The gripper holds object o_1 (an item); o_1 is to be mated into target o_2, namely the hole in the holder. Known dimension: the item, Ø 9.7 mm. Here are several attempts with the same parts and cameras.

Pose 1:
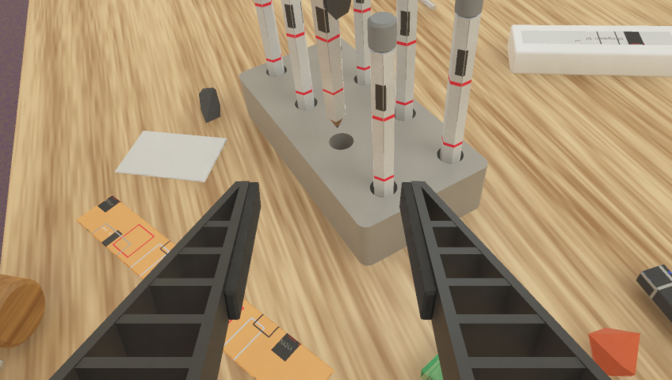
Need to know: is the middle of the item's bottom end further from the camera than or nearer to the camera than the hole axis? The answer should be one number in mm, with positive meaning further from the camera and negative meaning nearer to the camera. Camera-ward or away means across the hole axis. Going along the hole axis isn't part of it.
-0.9
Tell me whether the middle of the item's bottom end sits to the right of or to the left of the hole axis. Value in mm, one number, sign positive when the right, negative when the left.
-1.3

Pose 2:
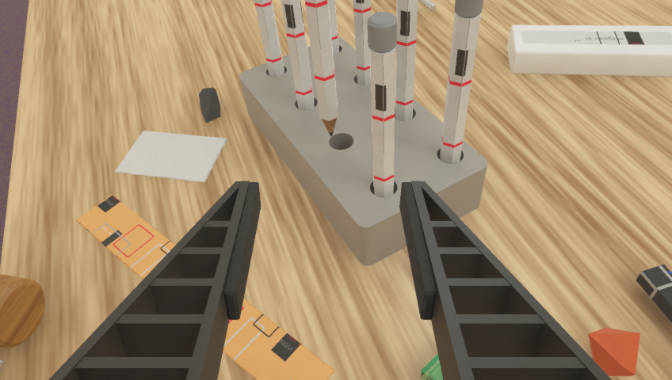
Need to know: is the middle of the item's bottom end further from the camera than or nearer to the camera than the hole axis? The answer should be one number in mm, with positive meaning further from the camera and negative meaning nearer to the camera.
-2.3
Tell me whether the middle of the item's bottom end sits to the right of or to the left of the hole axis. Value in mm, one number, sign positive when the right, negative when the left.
-4.5

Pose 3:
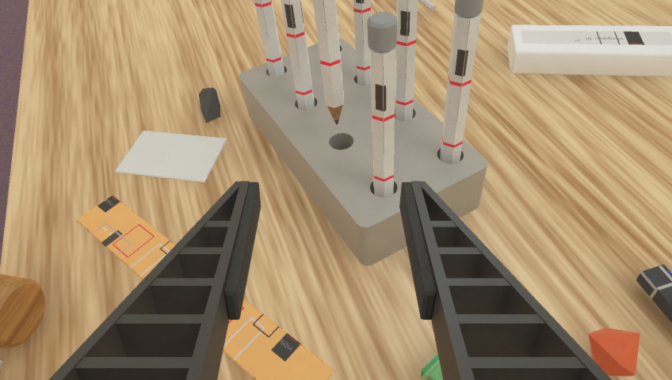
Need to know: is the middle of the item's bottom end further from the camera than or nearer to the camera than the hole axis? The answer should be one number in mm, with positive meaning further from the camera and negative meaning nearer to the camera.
-0.7
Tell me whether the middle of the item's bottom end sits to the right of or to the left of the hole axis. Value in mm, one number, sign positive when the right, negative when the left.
-1.3

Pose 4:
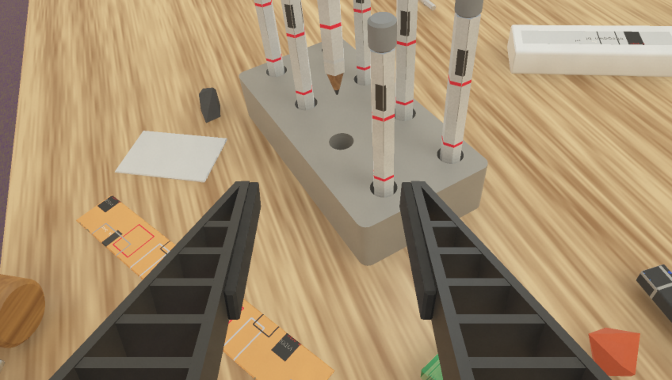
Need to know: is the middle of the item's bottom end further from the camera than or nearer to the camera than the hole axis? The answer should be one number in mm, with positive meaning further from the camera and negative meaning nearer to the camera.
0.0
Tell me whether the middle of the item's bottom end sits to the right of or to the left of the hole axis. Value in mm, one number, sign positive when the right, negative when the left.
0.0

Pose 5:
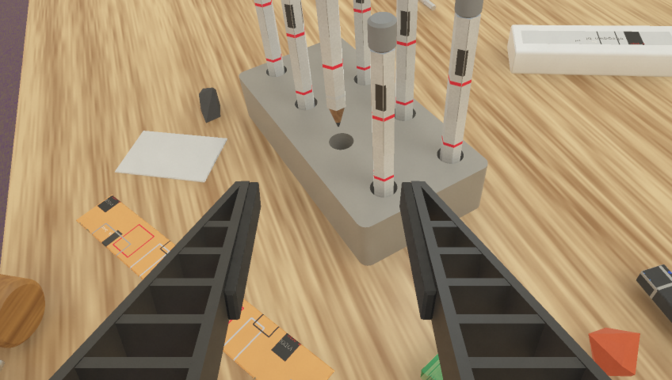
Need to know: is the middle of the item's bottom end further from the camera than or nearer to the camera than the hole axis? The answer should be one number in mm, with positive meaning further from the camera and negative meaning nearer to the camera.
-0.3
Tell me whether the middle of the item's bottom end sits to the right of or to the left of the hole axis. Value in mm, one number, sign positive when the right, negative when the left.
-0.7

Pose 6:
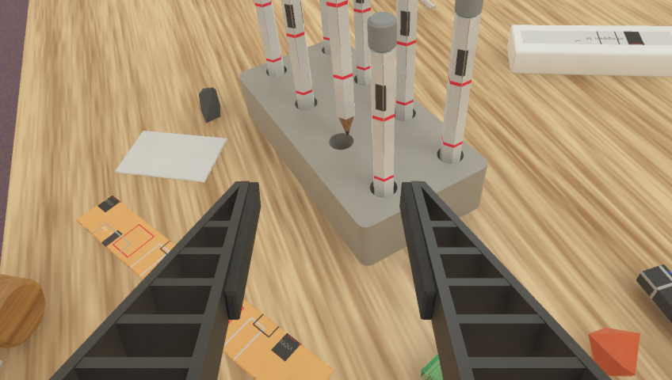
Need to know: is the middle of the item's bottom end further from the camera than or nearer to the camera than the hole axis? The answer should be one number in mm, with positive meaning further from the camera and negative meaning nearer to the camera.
+2.1
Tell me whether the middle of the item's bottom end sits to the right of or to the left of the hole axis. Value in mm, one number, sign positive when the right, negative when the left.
+3.3

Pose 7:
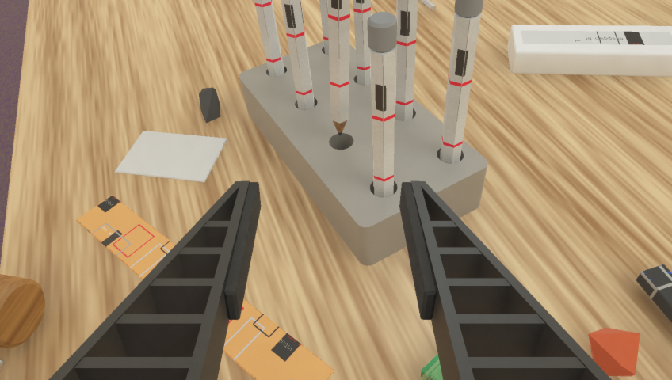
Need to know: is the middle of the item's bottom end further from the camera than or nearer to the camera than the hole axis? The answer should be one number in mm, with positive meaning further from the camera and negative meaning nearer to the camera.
+2.8
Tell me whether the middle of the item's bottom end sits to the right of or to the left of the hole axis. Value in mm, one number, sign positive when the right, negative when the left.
-0.4

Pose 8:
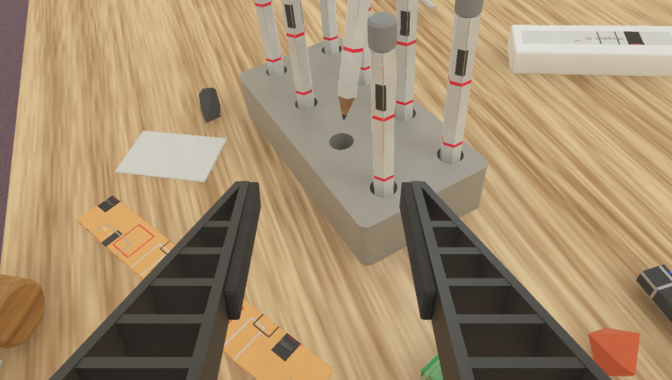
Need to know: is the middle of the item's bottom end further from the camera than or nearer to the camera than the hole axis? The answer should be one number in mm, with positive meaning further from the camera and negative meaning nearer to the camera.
+0.7
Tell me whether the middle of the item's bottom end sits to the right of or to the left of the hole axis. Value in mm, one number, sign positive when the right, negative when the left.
+2.1
